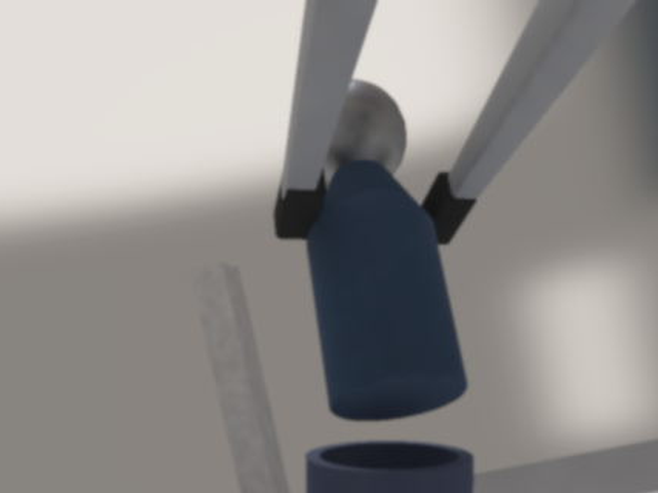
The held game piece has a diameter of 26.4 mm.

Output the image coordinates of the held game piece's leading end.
(398, 401)

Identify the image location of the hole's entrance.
(389, 454)

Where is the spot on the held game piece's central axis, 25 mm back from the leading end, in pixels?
(377, 282)

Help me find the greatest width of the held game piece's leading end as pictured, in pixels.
136

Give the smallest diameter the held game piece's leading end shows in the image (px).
38

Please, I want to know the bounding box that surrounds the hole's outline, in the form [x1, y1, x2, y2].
[319, 442, 459, 469]

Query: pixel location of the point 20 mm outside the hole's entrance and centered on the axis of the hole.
(389, 349)

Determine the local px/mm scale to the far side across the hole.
1.0

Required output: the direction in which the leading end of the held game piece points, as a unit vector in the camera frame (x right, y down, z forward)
[0.15, 0.93, -0.33]

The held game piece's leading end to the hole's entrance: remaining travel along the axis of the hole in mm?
10.3 mm

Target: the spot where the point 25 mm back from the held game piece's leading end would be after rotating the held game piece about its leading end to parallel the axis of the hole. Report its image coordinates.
(399, 266)

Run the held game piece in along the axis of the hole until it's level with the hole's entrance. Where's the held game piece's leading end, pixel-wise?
(398, 455)

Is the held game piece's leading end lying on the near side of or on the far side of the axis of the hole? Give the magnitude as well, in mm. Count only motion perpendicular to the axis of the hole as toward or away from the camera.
0.7 mm to the near side

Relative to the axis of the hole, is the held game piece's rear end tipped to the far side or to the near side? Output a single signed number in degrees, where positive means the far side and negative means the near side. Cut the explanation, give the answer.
+23

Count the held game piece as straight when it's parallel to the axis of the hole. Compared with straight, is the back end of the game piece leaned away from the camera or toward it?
Away from the camera

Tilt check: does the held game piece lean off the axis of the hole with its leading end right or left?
Right

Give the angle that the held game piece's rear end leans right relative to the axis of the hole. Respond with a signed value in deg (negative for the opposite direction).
-10
